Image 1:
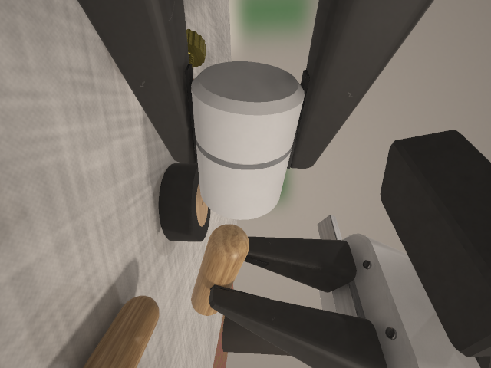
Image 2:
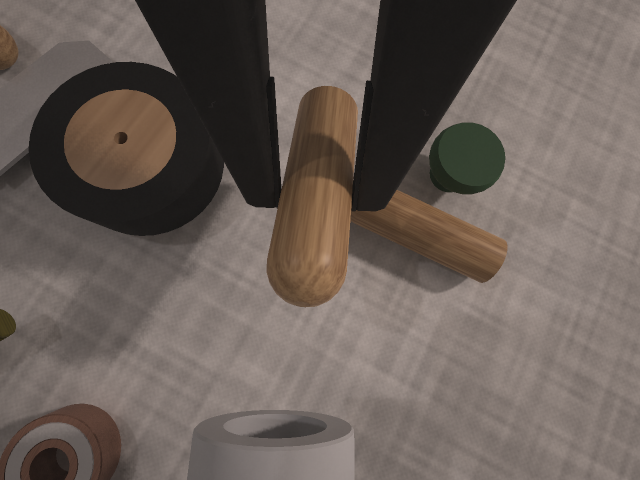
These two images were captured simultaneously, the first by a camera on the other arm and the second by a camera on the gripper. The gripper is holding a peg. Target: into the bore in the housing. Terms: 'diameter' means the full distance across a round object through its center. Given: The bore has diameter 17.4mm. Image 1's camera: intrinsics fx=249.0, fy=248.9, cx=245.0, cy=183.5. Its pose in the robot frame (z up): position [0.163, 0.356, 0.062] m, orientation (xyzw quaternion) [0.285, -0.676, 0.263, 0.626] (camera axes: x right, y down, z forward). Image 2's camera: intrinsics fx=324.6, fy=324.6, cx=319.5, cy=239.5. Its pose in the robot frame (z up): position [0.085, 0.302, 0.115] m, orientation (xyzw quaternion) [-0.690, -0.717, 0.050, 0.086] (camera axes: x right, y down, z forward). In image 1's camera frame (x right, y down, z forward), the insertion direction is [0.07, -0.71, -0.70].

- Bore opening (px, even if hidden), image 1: (240, 188)
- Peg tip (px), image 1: (233, 232)
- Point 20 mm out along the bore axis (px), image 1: (237, 224)
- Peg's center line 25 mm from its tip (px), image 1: (219, 267)
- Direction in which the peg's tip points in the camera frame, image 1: [0.27, -0.74, -0.62]
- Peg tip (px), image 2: (301, 304)
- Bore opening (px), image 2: (276, 424)
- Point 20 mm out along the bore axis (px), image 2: (283, 305)
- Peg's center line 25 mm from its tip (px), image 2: (315, 200)
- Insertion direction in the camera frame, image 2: [-0.03, 0.95, -0.31]
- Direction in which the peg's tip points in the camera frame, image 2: [-0.10, 0.86, -0.50]
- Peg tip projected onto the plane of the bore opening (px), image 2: (296, 422)
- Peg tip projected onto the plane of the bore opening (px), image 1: (235, 195)
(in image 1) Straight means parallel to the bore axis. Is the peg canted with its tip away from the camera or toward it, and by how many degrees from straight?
Tip away from the camera, 5.0°
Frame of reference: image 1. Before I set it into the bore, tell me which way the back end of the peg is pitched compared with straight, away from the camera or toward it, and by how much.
Toward the camera by 5.0°
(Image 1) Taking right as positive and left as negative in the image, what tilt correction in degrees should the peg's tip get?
-11.9°
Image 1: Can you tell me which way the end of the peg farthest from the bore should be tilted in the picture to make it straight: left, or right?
Right
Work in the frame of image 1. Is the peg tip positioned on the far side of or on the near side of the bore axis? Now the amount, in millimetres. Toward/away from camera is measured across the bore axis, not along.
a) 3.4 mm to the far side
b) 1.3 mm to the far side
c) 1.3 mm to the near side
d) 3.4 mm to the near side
d
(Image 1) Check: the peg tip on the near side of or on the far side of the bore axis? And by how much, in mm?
3.4 mm to the near side
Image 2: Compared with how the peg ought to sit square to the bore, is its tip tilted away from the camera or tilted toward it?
Toward it
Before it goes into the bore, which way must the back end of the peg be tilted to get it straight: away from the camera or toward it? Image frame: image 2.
The back end must be tilted 11.6° toward the camera.
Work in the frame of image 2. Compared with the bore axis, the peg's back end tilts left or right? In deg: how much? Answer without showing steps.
5.5 deg right
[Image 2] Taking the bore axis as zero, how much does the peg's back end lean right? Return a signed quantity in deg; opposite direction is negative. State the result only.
5.5
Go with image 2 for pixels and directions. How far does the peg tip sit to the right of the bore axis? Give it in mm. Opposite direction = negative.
3.5
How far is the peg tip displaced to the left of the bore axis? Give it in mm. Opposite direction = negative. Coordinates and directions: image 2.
-3.5
